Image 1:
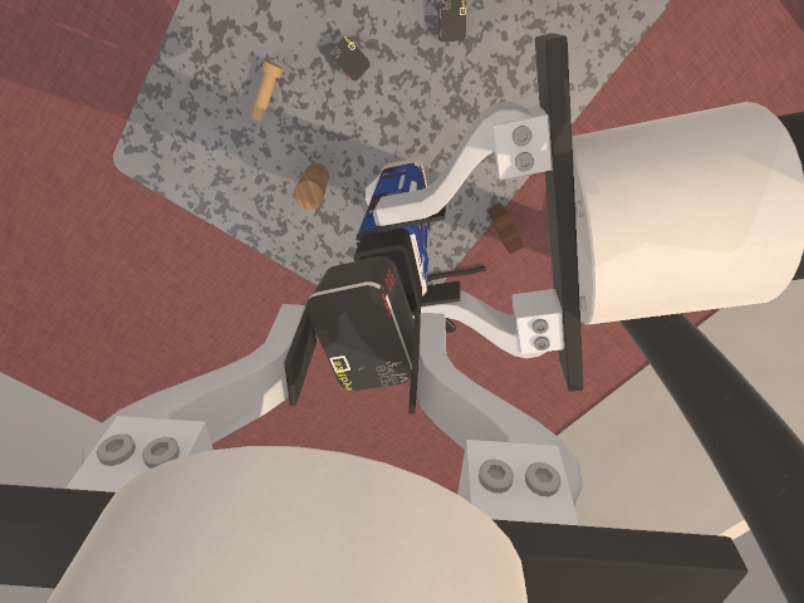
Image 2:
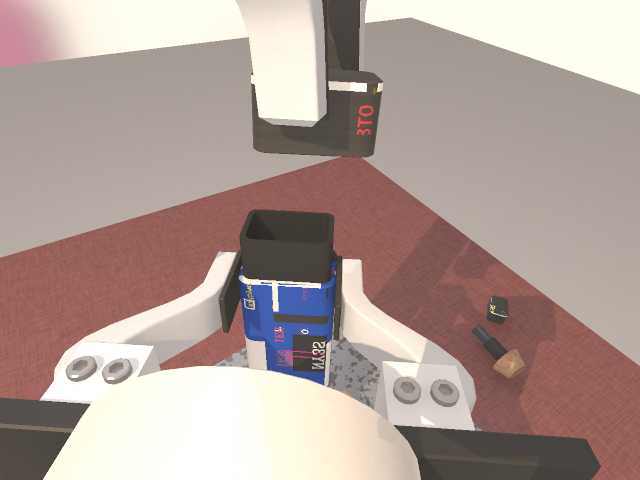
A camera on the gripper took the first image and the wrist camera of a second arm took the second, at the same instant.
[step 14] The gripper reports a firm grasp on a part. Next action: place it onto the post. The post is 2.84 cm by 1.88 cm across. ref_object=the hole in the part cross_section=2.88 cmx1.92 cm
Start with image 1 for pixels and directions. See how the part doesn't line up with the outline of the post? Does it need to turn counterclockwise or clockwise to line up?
clockwise

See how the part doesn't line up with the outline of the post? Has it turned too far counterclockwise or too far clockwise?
counterclockwise

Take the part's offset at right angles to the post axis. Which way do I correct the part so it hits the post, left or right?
right

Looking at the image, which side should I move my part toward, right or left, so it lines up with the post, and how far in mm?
Right, 3.2 mm

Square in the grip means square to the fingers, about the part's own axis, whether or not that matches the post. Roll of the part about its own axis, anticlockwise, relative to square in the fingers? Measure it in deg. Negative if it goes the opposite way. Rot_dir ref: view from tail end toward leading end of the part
19

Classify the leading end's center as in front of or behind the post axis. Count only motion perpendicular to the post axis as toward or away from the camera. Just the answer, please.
in front

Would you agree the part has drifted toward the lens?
Yes

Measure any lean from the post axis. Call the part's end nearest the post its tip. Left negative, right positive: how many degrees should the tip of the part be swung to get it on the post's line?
-4°

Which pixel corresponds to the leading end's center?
[372, 308]

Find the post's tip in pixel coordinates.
[388, 285]

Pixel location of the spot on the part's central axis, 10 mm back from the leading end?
[365, 326]

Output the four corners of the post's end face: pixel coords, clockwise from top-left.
[351, 253], [405, 243], [422, 314], [372, 322]

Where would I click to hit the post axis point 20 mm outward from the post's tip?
[382, 315]

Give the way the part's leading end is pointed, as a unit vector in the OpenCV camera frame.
[0.14, -0.49, 0.86]

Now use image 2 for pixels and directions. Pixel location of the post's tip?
[288, 226]

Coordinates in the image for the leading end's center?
[313, 143]

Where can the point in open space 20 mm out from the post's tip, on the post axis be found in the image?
[287, 166]

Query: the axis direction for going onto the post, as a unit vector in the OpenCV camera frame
[-0.03, 0.82, 0.57]

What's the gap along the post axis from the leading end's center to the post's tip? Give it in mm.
27.3 mm

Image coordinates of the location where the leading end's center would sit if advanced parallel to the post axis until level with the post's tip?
[311, 226]

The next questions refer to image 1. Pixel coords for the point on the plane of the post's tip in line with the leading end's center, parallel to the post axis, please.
[382, 266]
